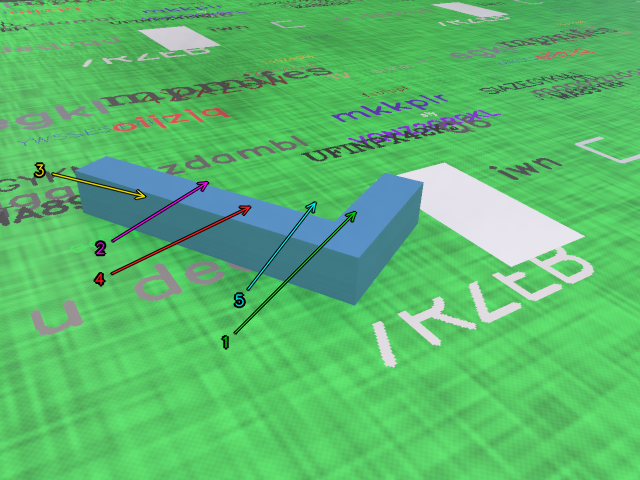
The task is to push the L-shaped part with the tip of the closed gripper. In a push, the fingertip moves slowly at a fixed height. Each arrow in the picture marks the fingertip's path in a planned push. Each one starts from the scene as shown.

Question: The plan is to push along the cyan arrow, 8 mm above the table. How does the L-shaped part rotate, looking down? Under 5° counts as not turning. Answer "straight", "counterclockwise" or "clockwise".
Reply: counterclockwise

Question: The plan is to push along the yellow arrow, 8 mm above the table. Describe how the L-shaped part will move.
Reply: It slides along with almost no turn.

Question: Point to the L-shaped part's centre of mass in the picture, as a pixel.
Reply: (261, 222)
